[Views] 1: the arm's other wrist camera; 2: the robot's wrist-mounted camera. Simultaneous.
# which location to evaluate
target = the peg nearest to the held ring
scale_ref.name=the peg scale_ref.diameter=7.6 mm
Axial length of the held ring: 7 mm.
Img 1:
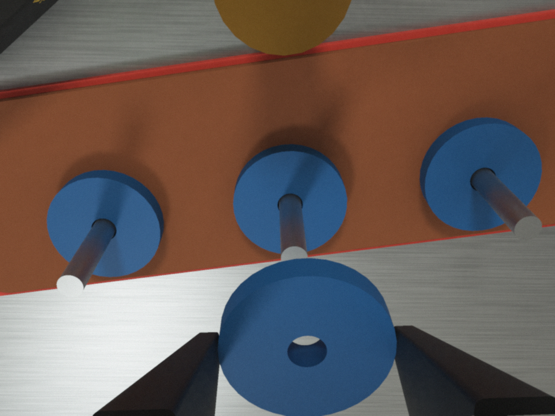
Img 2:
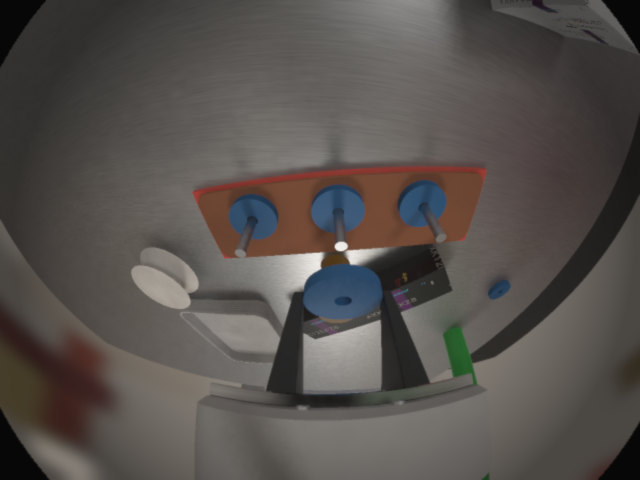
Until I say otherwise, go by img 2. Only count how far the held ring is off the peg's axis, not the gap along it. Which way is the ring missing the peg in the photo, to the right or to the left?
It's missing it to the left.
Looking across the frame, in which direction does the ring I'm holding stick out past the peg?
To the left.
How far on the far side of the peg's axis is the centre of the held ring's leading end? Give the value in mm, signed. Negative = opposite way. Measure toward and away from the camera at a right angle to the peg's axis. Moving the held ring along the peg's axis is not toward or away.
-0.6
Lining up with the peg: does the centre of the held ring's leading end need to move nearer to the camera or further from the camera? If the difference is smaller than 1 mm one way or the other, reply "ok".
ok
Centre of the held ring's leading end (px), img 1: (305, 330)
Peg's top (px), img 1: (294, 258)
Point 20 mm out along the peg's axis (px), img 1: (297, 299)
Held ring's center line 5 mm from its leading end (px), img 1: (306, 344)
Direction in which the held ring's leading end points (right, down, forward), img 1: [-0.01, -0.43, 0.90]
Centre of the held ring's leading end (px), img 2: (342, 288)
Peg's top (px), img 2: (341, 246)
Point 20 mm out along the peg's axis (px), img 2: (343, 271)
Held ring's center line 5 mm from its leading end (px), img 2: (342, 297)
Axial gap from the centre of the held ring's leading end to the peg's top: 31.8 mm
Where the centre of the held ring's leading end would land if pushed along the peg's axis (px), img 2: (339, 245)
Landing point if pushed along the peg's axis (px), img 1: (298, 259)
